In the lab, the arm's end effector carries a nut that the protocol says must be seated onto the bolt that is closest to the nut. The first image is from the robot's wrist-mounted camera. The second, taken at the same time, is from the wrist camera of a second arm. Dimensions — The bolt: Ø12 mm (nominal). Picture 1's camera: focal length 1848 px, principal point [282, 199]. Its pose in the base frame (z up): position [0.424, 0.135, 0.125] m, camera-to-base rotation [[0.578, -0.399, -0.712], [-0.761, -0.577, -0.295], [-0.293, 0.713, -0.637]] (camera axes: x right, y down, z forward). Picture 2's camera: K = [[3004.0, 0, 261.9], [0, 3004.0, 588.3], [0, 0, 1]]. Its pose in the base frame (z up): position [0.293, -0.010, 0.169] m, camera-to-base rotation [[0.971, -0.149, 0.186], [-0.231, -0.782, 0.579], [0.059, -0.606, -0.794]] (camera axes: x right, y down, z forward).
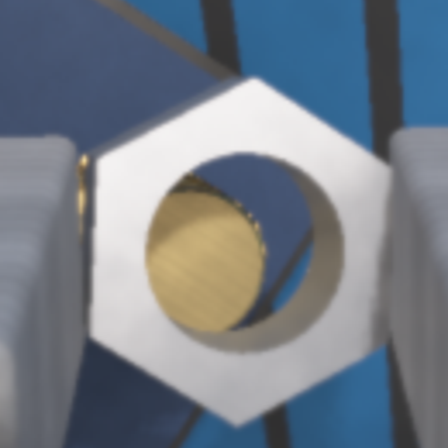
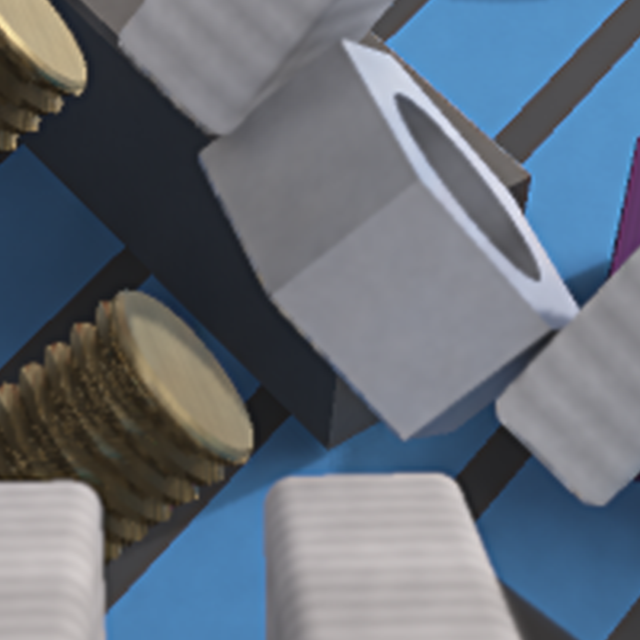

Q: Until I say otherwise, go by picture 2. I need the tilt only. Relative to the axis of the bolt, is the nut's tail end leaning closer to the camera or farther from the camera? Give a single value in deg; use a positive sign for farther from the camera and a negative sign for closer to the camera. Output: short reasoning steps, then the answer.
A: If it were straight, the nut would be seen about 76° from end-on
It's seen about 78° from end-on
Its tail end leans 78 - 76 = 2° farther from the camera, so its leading end points closer to the camera
Answer: 2
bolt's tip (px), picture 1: [188, 265]
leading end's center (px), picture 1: [221, 239]
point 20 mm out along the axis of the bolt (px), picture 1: [232, 309]
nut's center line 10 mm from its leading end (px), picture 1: [245, 253]
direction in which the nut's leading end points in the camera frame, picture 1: [-0.18, -0.07, 0.98]
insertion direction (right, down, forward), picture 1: [-0.19, -0.10, 0.98]
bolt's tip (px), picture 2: [189, 370]
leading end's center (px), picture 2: [324, 299]
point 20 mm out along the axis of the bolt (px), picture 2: [470, 148]
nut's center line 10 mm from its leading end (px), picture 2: [465, 189]
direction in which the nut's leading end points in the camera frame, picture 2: [-0.77, 0.58, 0.28]
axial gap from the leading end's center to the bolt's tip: 7.9 mm
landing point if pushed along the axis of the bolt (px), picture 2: [217, 383]
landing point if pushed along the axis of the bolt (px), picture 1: [204, 225]
